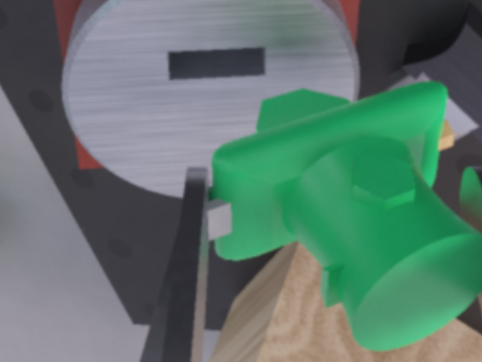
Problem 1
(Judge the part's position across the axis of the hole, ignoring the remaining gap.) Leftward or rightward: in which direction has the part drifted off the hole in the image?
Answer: Rightward
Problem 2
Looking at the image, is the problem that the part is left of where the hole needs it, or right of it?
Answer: It's right of it.
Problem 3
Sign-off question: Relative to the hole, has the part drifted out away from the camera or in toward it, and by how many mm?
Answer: Out away from the camera, 5.4 mm
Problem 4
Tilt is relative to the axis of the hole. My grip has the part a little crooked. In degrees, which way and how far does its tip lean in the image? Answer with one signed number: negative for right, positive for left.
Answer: 19.8°
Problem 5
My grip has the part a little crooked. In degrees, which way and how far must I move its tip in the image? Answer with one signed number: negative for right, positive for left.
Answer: -19.8°
